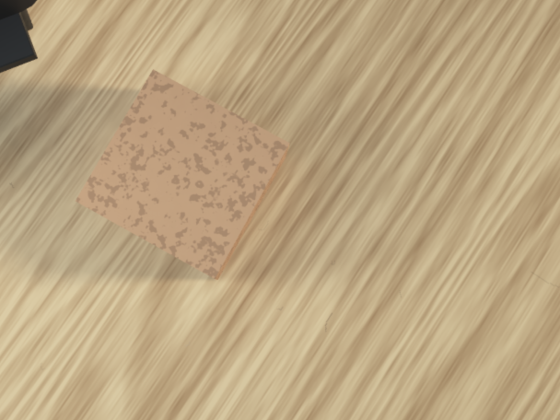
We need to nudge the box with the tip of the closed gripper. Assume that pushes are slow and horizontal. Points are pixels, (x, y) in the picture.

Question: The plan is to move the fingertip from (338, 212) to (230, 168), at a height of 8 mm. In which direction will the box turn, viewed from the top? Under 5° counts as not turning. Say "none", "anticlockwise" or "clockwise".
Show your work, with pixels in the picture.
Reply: In the picture, it goes mostly left.
The center of mass is at (186, 178).
The push's line passes above the center of mass.
Pushing left, above the center of mass, turns it counterclockwise.
Answer: anticlockwise
